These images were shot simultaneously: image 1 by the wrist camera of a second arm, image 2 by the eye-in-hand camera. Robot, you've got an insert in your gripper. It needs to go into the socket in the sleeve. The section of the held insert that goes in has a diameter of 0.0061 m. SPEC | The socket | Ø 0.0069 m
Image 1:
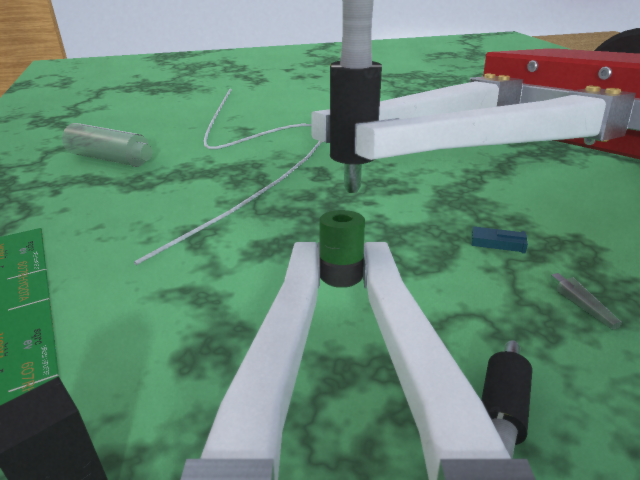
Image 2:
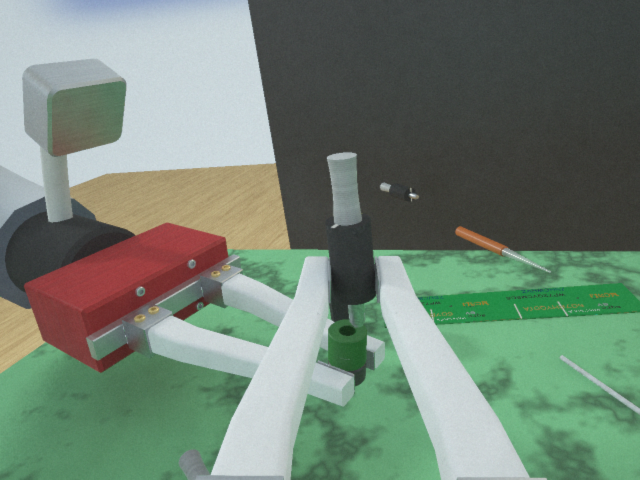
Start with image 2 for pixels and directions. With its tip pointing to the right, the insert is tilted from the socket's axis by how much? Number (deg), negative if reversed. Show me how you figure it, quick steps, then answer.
Tip at (357, 324)
50 mm back along its center line: (346, 200)
If it were straight, that would be at (360, 203)
The difference has a component of 14.1 px to the left
At about 2.92 px/mm, that's 14.1 / 2.92 = 4.8 mm
Its tail end leans asin(4.8 / 50) = 6° that way, so its tip points to the right
=> 6
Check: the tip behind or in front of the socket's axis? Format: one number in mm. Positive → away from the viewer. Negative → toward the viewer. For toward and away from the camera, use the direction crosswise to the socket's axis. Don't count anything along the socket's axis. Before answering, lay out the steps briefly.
Image 2: tip at (357, 324), socket at (347, 330)
Image 1: tip at (352, 190), socket at (342, 218)
Let g be the gap along the axis, d the offset away from image 2's camera, and s the offset to the right in image 2
s ≈ 4.1 mm
In image 2 it looks 2.2 mm out along the axis: 0.81 g + 0.59 d - 0.01 s = 2.2
In image 1 it looks 9.7 mm out along the axis: 0.93 g - 0.21 d + 0.32 s = 9.7
Solving: g = 7.5 mm, d = -6.6 mm
=> -6.6
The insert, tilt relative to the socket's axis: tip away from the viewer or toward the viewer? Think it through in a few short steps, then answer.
If it were straight, the insert would be seen about 54° from end-on
It's seen about 58° from end-on
Its tail end leans 58 - 54 = 4° away from the viewer, so its tip points toward the viewer
=> Toward
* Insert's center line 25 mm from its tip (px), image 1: (354, 121)
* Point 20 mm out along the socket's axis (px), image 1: (343, 162)
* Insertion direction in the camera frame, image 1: [0.00, 0.91, 0.42]
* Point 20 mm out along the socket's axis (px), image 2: (347, 287)
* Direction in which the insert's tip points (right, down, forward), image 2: [0.11, 0.92, 0.37]
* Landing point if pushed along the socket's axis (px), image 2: (357, 340)
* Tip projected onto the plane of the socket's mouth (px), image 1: (351, 210)
